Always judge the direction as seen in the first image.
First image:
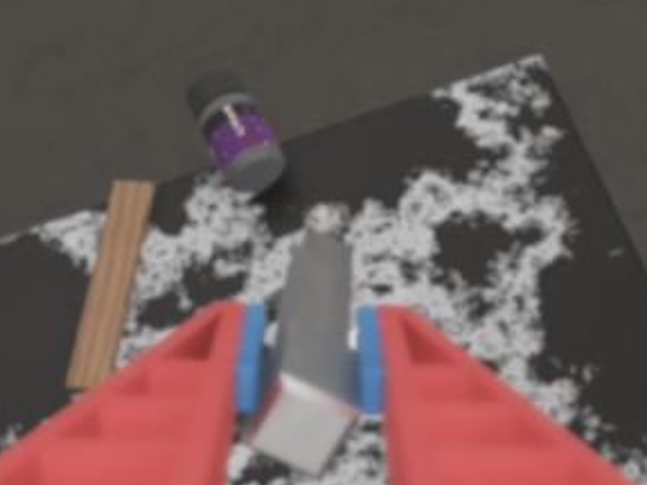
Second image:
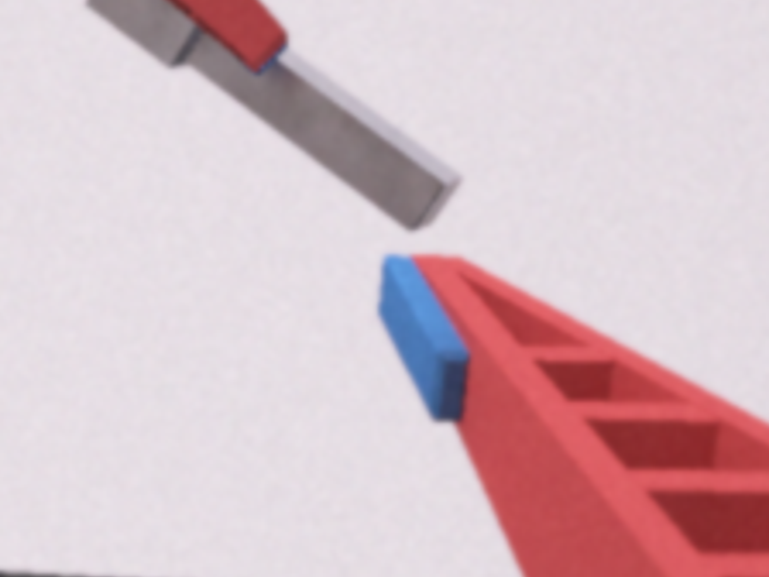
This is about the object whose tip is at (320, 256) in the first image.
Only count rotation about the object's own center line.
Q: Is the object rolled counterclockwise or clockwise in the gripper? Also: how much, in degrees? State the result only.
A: Clockwise, 26°
